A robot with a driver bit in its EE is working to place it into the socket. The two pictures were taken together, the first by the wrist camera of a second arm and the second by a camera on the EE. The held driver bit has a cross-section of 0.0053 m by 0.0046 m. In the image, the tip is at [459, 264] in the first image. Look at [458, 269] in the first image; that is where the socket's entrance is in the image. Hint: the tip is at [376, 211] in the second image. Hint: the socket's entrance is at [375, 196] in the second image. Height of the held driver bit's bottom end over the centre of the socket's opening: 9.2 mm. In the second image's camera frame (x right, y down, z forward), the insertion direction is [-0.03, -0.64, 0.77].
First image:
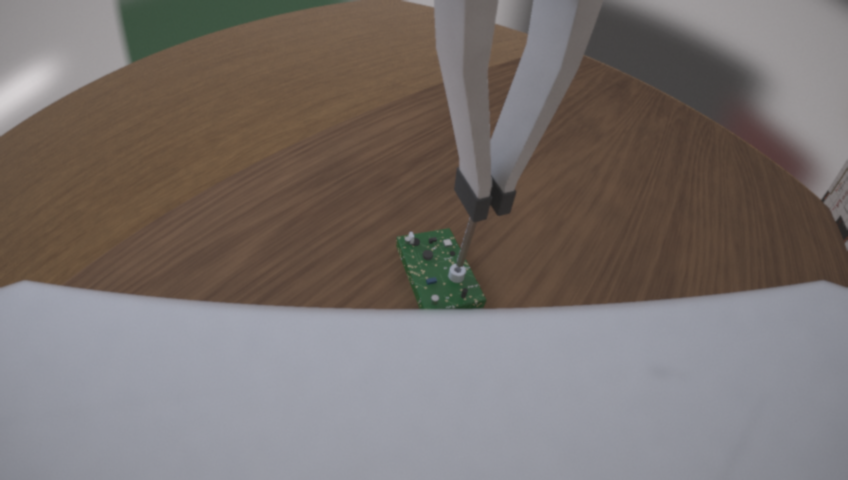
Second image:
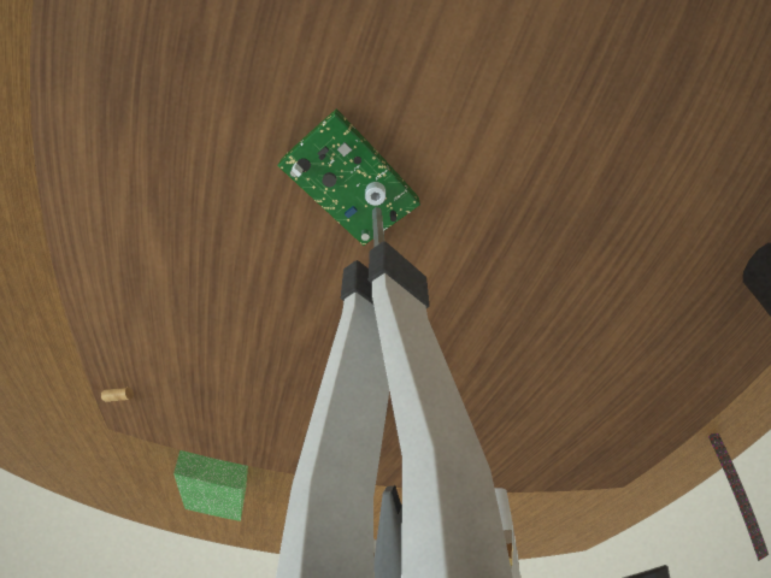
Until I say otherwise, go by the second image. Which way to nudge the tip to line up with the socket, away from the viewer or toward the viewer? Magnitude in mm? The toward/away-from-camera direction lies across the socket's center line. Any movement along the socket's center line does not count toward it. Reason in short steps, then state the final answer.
The second image: tip at [376, 211], socket at [375, 196]
The first image: tip at [459, 264], socket at [458, 269]
Let g be the gap along the axis, d the offset away from the second image's camera, and s the offset to the right in the second image
s ≈ 0.6 mm
In the second image it looks 7.5 mm out along the axis: 0.45 g + 0.89 d = 7.5
In the first image it looks 3.2 mm out along the axis: 0.65 g - 0.75 d - 0.09 s = 3.2
Solving: g = 9.3 mm, d = 3.7 mm
Answer: 3.7 mm toward

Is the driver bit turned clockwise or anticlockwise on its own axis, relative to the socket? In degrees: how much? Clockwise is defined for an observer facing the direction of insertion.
Hard to tell from this view: probably between 21° clockwise and 11° anticlockwise. A closer look or another angle would help.

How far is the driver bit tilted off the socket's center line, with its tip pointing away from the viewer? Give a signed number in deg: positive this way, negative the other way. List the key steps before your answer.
If it were straight, the driver bit would be seen about 29° from end-on
It's seen about 27° from end-on
Its rear end leans 29 - 27 = 2° toward the viewer, so its tip points away from the viewer
Answer: 2

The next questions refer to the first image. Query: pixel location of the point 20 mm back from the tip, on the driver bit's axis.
[466, 243]

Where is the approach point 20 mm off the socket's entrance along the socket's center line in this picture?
[463, 249]

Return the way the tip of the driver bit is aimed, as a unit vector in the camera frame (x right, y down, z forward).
[-0.13, 0.70, 0.70]

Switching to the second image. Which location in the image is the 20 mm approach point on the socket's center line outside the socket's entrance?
[375, 215]

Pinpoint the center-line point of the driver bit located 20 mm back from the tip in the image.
[378, 230]

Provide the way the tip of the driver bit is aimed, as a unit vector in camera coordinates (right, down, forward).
[-0.05, -0.61, 0.79]

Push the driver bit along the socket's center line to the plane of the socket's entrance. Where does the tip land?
[376, 202]

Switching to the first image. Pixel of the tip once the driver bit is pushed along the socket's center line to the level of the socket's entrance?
[457, 273]
